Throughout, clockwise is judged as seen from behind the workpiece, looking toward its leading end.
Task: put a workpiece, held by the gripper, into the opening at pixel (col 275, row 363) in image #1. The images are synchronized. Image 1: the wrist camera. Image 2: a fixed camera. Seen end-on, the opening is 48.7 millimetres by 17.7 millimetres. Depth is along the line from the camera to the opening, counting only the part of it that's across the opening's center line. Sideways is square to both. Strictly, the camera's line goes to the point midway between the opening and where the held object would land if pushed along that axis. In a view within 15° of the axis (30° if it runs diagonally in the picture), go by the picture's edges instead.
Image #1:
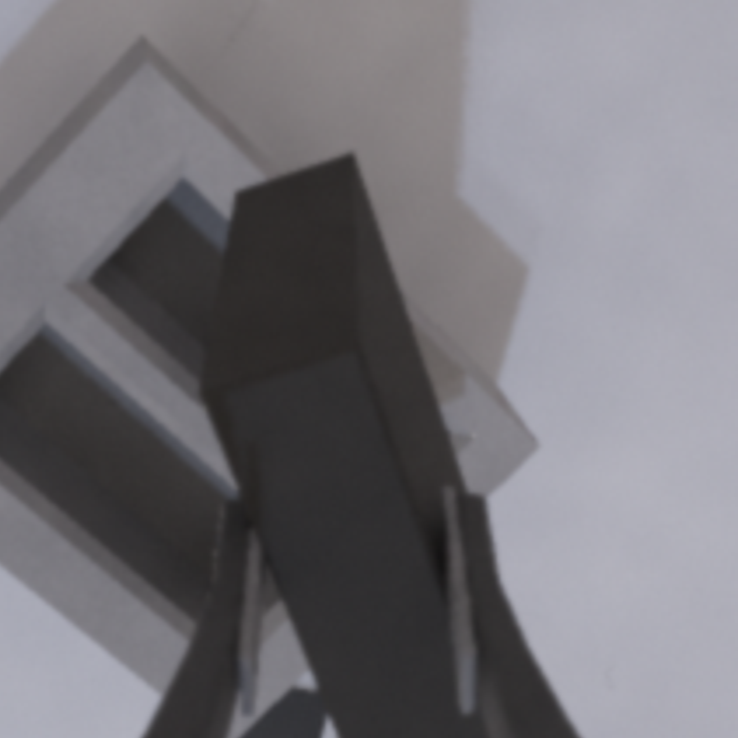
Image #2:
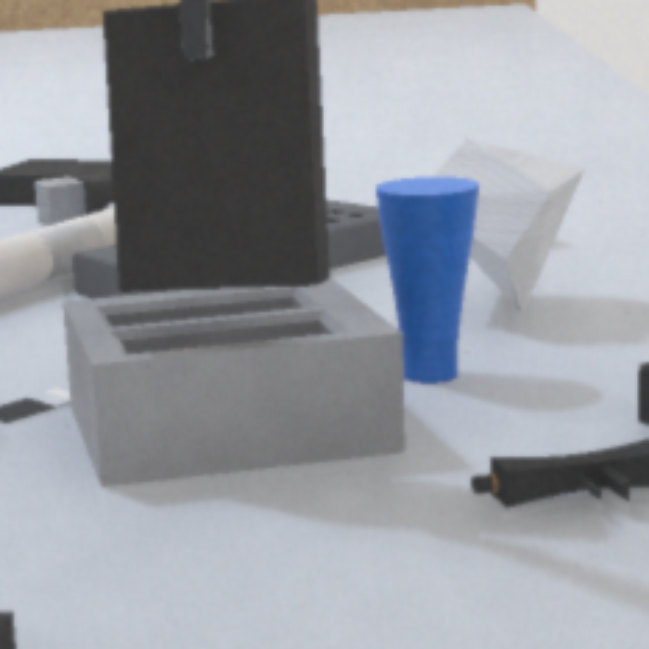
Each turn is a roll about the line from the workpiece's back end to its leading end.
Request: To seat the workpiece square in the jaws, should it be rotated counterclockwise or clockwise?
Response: Clockwise
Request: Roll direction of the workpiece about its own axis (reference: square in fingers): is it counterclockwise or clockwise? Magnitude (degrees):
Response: Counterclockwise, 17.5 degrees
